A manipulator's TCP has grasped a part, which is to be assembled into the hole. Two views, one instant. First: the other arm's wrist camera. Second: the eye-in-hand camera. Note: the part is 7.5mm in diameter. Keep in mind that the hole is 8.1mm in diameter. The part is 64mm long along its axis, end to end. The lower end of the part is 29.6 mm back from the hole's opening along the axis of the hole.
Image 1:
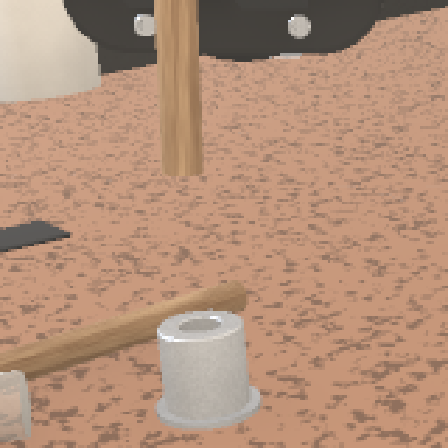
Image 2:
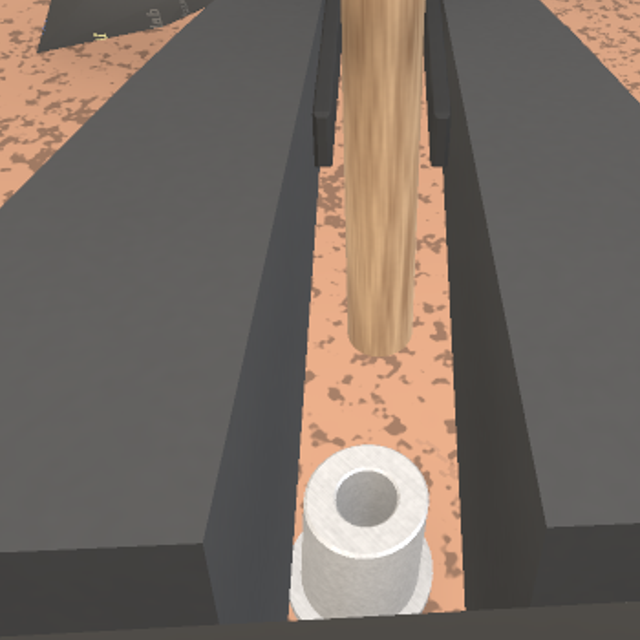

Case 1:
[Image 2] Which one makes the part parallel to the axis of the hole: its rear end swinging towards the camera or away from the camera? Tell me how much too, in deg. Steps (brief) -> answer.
Lower end at [380, 330]
30 mm back along its center line: [382, 125]
If it were straight, that would be at [399, 112]
The difference has a component of 13.4 px towards the camera
At about 5.52 px/mm, that's 13.4 / 5.52 = 2.4 mm
Its rear end leans asin(2.4 / 30) = 5° that way, so its lower end points away from the camera
Answer: 5° away

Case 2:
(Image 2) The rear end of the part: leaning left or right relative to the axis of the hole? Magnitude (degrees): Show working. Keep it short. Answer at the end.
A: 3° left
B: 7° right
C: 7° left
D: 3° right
Lower end at [380, 330]
30 mm back along its center line: [382, 125]
If it were straight, that would be at [399, 112]
The difference has a component of 15.6 px left
At about 10.22 px/mm, that's 15.6 / 10.22 = 1.5 mm
Its rear end leans asin(1.5 / 30) = 3° that way, so its lower end points right
Answer: A

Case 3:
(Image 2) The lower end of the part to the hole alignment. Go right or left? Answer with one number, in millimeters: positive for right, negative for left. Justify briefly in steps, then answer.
Lower end at [380, 330], hole at [367, 496]
Gap along the axis ≈ 29.6 mm
Pushed straight in, it lands at [366, 491]
Its miss has a component of 1.3 px left
Scale that way ≈ 7.59 px/mm
Offset = 1.3 / 7.59 = 0.2 mm
Answer: 0.2

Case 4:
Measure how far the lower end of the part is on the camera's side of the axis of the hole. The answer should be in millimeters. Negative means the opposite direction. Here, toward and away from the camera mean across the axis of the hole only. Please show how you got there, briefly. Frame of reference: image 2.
Image 2: lower end at [380, 330], hole at [367, 496]
Image 1: lower end at [182, 173], hole at [199, 324]
Let g be the gap along the axis, d the offset away from image 2's camera, and s the offset to the right in image 2
s ≈ -0.2 mm
In image 2 it looks 17.4 mm out along the axis: 0.57 g + 0.82 d = 17.4
In image 1 it looks 27.5 mm out along the axis: 0.94 g - 0.33 d + 0.08 s = 27.5
Solving: g = 29.5 mm, d = 0.7 mm
Answer: -0.7
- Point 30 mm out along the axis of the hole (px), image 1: [182, 169]
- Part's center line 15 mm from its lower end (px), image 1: [179, 88]
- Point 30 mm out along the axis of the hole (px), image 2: [381, 332]
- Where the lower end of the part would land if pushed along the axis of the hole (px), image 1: [199, 325]
